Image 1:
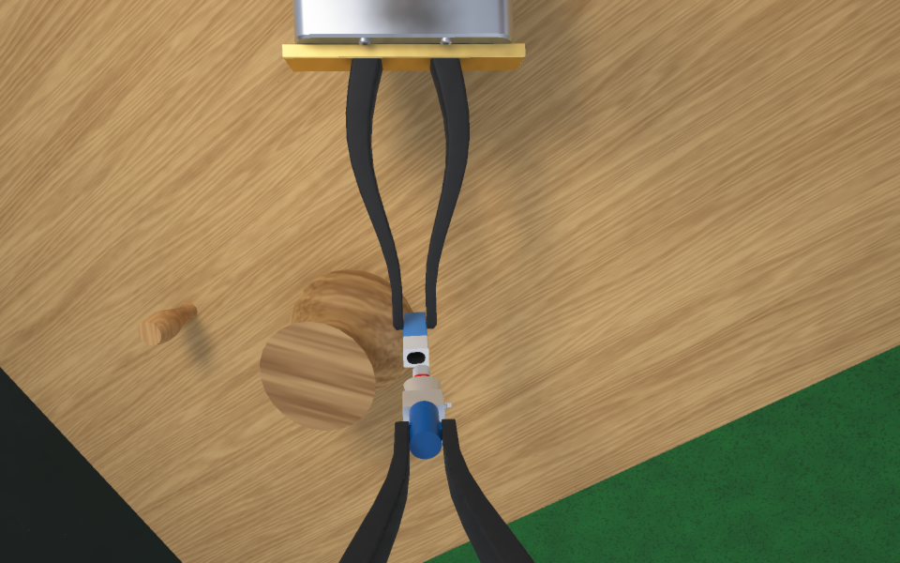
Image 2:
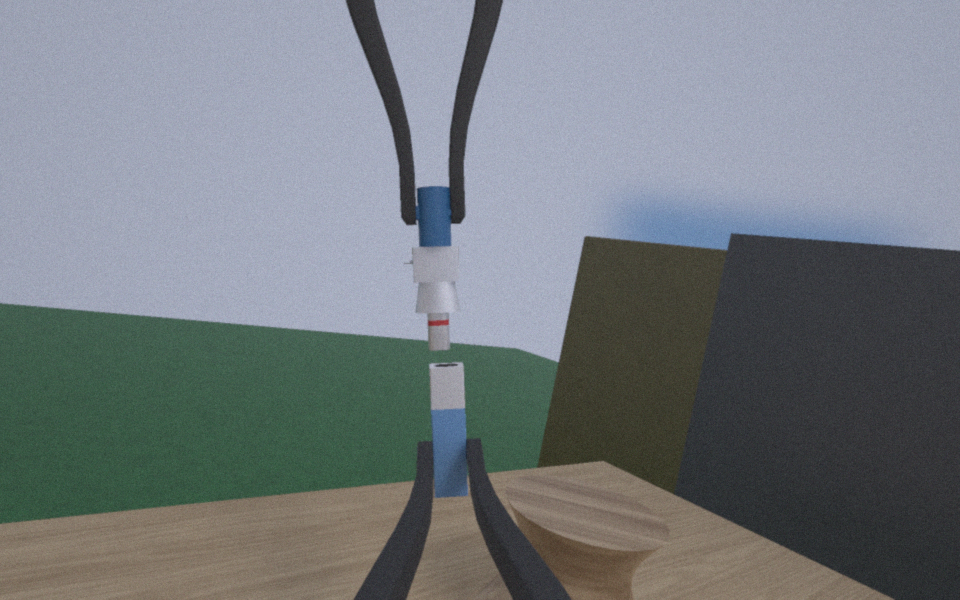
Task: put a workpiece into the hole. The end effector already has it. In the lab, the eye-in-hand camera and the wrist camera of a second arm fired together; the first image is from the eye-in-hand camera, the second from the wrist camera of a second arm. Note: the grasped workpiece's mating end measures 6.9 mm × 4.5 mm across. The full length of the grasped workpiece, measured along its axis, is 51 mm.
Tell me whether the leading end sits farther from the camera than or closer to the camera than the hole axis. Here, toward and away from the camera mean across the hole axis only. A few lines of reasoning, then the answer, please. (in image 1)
Image 1: leading end at [421, 369], hole at [416, 357]
Image 2: leading end at [439, 349], hole at [446, 365]
Let g be the gap along the axis, d the offset away from image 1's camera, and s the offset to the right in image 1
s ≈ 1.9 mm
In image 1 it looks 4.9 mm out along the axis: 0.44 g + 0.9 d - 0.01 s = 4.9
In image 2 it looks 5.2 mm out along the axis: 0.98 g + 0.18 d = 5.2
Solving: g = 4.7 mm, d = 3.2 mm
So: Farther
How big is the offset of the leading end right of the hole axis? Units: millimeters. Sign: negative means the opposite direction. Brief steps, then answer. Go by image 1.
Leading end at [421, 369], hole at [416, 357]
Gap along the axis ≈ 4.7 mm
Pushed straight in, it lands at [421, 364]
Its miss has a component of 4.8 px right
Scale that way ≈ 2.44 px/mm
Offset = 4.8 / 2.44 = 2.0 mm
So: 2.0
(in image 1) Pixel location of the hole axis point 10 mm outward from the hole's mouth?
[416, 369]
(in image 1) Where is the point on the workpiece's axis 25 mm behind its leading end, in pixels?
[423, 402]
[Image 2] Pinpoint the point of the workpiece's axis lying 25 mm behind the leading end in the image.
[436, 270]
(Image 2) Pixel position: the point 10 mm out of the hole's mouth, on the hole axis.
[445, 333]
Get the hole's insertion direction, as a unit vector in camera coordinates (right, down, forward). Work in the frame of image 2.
[0.03, 1.00, 0.07]
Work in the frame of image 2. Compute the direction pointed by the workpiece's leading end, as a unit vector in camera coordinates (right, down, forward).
[0.03, 1.00, 0.07]
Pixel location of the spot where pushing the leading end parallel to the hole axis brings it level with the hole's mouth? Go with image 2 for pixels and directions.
[439, 363]
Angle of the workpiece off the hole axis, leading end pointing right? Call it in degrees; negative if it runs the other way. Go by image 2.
0
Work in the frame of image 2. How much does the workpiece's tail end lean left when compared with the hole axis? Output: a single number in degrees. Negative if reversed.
0
